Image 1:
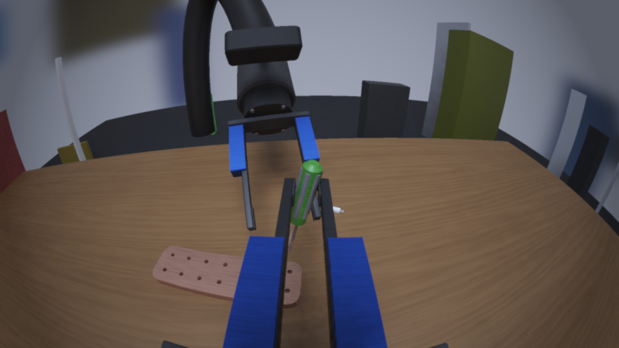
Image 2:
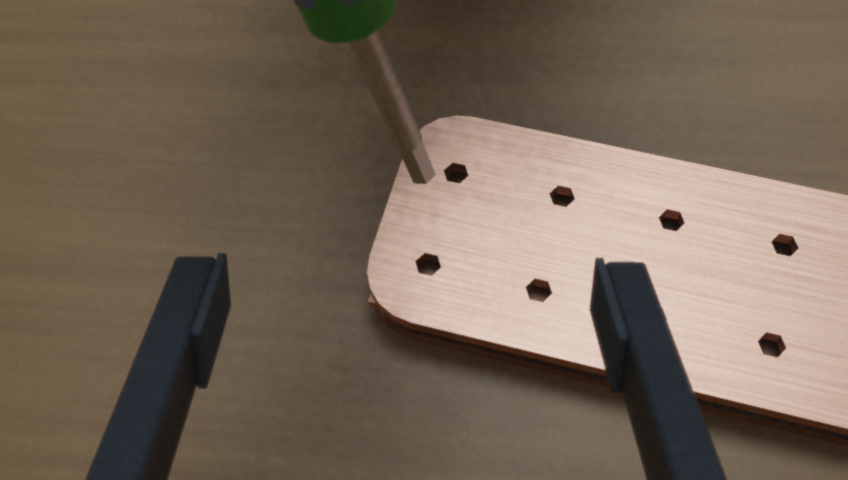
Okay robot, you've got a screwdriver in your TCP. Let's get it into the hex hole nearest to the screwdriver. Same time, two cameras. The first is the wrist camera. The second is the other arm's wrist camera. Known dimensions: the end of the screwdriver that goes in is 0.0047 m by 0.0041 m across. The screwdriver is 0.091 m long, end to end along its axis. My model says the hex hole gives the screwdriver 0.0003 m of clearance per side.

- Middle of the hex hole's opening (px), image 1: [289, 271]
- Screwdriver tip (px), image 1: [287, 251]
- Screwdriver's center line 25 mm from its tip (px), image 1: [293, 233]
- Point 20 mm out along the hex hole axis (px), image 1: [288, 260]
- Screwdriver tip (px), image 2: [423, 175]
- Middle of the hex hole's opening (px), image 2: [428, 264]
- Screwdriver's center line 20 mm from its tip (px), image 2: [391, 101]
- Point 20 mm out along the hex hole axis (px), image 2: [425, 215]
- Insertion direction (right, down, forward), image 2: [0.03, 0.47, 0.88]
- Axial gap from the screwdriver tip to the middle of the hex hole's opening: 33.6 mm
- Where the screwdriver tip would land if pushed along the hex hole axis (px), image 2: [428, 263]
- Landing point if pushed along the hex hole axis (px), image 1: [289, 272]
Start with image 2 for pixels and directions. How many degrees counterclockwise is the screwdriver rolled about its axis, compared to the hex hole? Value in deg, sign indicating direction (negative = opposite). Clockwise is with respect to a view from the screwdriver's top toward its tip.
3
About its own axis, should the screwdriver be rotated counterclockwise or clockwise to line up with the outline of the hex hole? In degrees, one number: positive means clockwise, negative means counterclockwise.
3
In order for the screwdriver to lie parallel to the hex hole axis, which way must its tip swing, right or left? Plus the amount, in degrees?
12 degrees left
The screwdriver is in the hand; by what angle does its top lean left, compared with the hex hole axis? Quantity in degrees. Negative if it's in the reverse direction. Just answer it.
12
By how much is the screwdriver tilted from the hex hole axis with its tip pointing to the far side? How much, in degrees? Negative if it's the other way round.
-5
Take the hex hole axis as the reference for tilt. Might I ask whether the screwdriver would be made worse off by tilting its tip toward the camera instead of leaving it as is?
Yes
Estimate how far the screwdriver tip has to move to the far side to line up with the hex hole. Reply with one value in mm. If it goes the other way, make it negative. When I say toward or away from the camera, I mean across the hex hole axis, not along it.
-0.3
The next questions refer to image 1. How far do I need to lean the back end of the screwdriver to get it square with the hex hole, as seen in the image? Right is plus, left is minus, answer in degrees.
-13°
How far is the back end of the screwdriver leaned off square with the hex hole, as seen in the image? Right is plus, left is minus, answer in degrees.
13°
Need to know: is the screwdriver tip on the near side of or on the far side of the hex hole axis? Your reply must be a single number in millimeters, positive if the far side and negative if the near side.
-0.3
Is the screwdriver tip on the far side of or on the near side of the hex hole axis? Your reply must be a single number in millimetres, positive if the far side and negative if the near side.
-0.3
